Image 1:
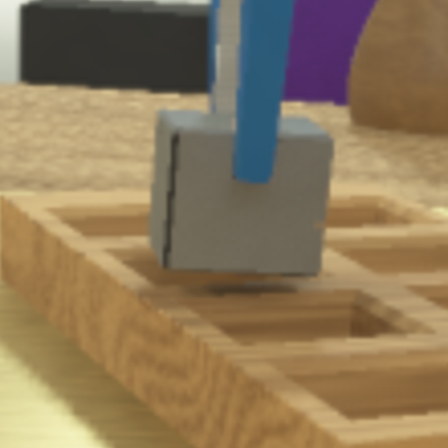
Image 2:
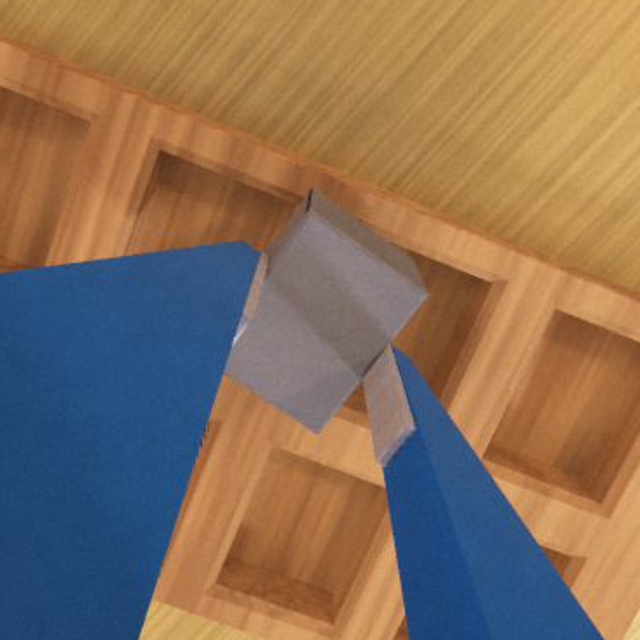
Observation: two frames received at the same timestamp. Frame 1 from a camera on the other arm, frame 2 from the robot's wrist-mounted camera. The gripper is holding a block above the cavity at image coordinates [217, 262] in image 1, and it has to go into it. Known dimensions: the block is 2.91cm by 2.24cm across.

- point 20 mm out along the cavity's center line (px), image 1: (222, 160)
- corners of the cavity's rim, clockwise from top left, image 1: (114, 250), (266, 243), (323, 275), (162, 283)
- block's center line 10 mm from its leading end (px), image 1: (236, 207)
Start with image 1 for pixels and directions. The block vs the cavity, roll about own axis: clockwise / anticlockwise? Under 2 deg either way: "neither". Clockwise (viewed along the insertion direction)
clockwise
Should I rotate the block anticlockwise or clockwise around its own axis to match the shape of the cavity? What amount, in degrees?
anticlockwise, 14 deg
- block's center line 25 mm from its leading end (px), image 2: (314, 327)
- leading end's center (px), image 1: (231, 260)
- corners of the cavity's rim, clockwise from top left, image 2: (362, 232), (495, 285), (423, 439), (296, 391)
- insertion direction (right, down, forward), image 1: [-0.04, 0.91, 0.42]
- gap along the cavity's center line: 5 mm
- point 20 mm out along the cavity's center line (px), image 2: (404, 372)
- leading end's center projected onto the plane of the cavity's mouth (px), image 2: (316, 281)
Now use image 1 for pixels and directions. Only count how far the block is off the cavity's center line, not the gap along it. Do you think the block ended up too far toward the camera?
Yes
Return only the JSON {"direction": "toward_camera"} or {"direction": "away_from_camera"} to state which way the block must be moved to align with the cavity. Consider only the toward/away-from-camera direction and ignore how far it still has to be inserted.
{"direction": "away_from_camera"}
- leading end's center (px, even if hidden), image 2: (316, 287)
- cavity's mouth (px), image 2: (394, 339)
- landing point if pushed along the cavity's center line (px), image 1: (229, 286)
